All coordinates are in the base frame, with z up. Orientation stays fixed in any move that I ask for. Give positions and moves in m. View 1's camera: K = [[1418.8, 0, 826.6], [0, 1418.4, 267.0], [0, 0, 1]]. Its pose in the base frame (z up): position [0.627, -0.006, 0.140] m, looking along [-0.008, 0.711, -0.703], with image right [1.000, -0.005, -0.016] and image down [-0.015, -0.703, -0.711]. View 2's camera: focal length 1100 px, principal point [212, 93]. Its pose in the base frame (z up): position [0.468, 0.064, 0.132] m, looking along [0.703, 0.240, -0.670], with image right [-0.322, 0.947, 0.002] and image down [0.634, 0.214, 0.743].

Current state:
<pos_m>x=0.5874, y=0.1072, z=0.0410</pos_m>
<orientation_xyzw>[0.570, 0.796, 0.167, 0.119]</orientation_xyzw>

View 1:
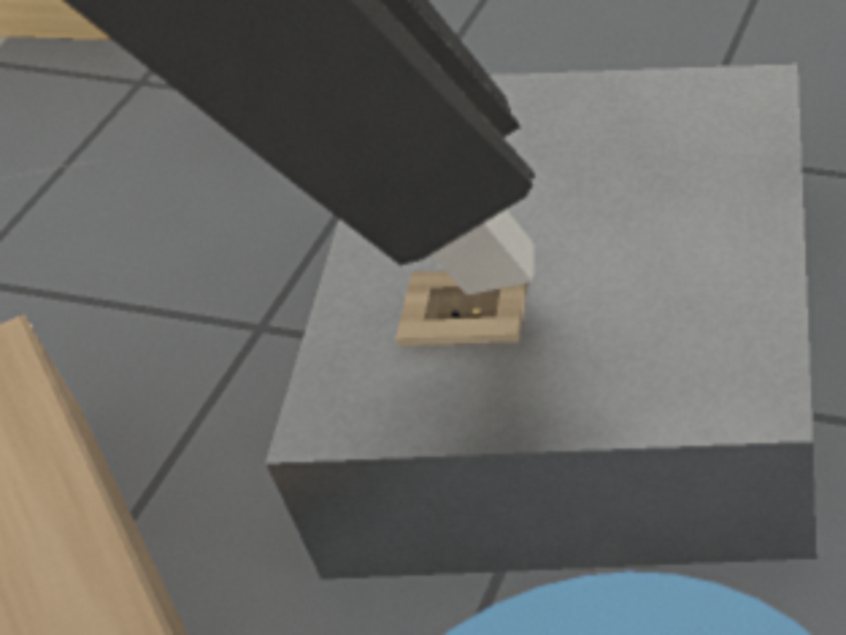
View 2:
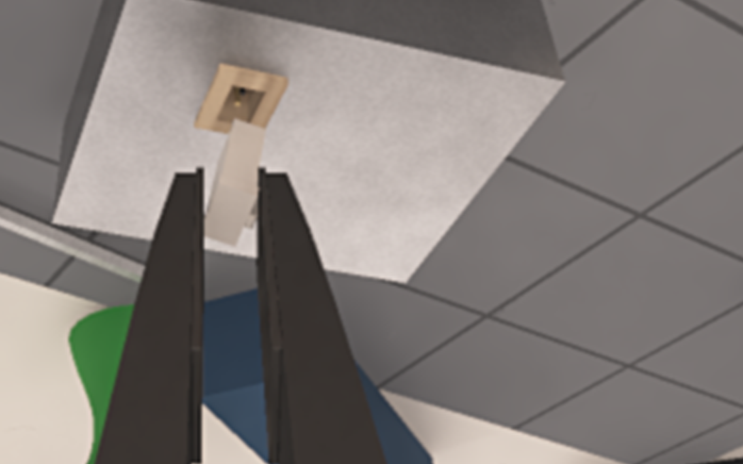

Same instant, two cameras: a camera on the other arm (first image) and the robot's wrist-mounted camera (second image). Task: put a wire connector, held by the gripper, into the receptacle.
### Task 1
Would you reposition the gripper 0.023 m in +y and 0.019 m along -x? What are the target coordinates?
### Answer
x=0.5684, y=0.1302, z=0.0410
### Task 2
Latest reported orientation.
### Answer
[0.570, 0.796, 0.167, 0.119]
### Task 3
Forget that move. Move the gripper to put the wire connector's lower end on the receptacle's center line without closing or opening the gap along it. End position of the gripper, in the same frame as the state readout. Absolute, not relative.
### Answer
x=0.5827, y=0.1053, z=0.0410
